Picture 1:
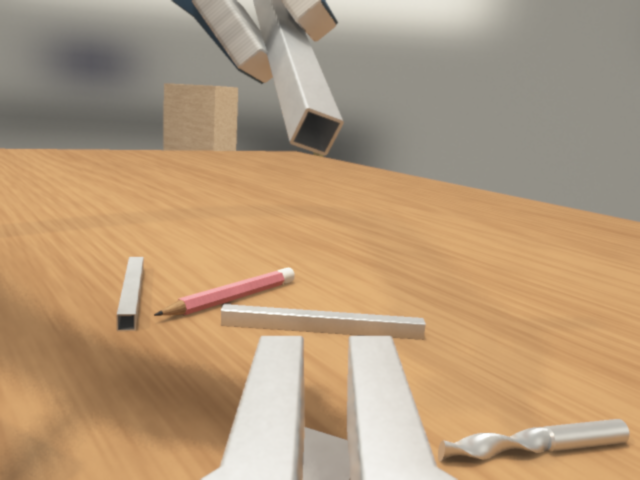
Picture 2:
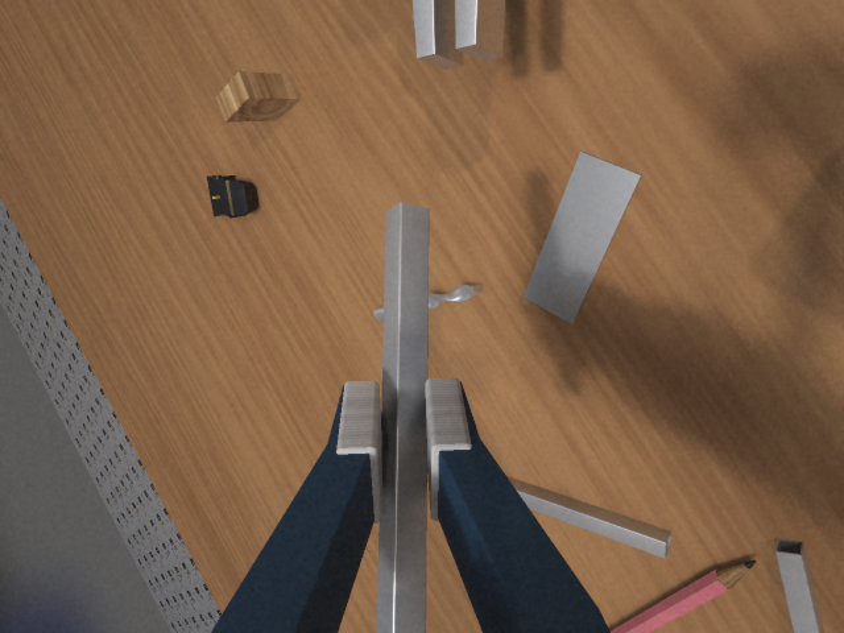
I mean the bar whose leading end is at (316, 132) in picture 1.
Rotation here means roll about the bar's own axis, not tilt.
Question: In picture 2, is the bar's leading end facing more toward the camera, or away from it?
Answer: away
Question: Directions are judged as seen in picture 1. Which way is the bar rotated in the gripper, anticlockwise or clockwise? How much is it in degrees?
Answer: 29° anticlockwise
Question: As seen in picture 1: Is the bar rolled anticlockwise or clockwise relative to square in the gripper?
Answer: anticlockwise
